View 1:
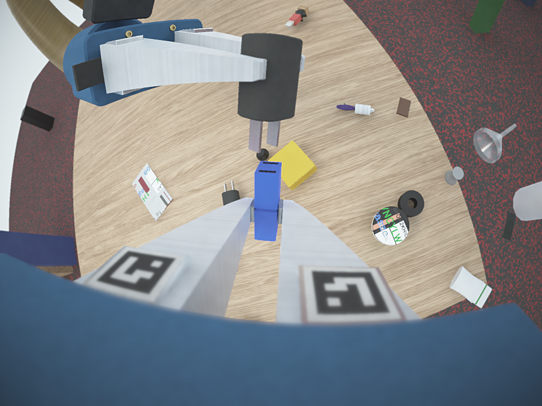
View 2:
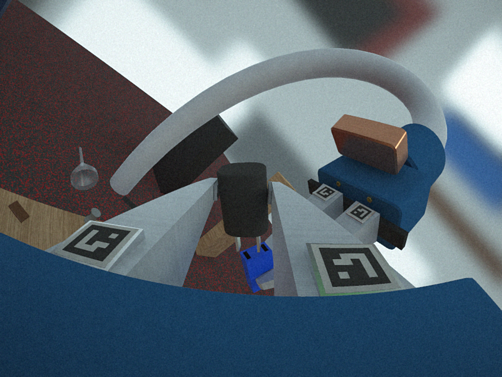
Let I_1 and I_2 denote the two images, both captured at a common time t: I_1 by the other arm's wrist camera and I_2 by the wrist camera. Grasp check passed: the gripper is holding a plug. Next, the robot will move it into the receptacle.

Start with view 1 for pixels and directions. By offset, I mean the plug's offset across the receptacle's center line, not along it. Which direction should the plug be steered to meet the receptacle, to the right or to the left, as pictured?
It should be steered to the right.

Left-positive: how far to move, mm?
-2.8 mm

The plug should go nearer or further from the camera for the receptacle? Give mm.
Nearer, 5.6 mm.

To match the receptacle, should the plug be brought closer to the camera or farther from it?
Closer

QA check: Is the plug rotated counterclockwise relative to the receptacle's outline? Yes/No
No

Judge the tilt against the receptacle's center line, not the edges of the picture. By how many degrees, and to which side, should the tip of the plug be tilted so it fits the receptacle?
3° to the right

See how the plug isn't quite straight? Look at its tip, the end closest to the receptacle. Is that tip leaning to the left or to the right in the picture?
Left

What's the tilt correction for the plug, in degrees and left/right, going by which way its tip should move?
3° right

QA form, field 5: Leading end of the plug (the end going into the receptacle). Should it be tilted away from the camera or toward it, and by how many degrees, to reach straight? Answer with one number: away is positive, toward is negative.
-7°

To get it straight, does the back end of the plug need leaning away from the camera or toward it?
Away from the camera

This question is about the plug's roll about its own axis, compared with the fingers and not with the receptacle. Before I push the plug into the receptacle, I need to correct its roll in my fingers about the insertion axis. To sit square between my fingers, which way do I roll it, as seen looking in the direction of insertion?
Counterclockwise
